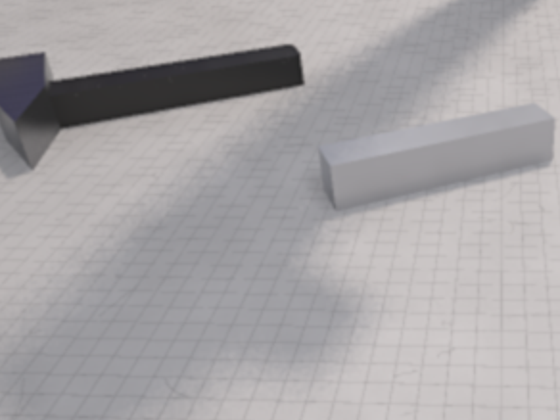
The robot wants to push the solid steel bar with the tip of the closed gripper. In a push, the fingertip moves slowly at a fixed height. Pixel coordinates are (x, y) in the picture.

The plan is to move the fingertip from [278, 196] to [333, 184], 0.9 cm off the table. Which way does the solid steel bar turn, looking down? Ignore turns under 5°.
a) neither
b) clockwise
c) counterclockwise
a
